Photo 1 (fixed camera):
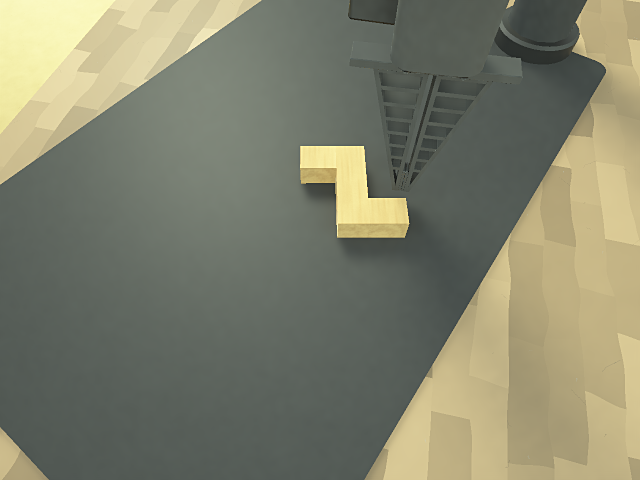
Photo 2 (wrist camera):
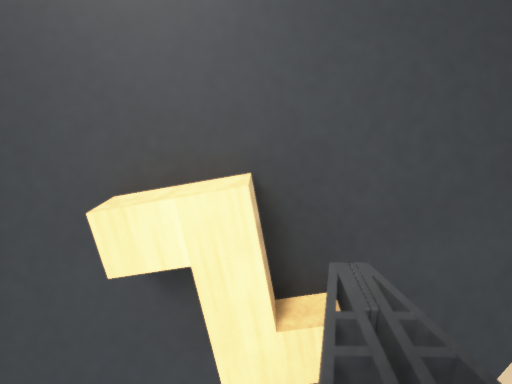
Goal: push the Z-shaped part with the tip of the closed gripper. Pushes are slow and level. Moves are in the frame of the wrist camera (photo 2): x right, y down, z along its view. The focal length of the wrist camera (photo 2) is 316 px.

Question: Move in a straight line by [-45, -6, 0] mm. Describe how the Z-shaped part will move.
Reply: It slides, and turns counterclockwise by about 15° (seen from above).

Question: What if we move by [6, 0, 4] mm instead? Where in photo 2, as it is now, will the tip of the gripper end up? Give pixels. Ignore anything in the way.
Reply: [360, 271]

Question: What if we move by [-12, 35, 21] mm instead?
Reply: [306, 342]
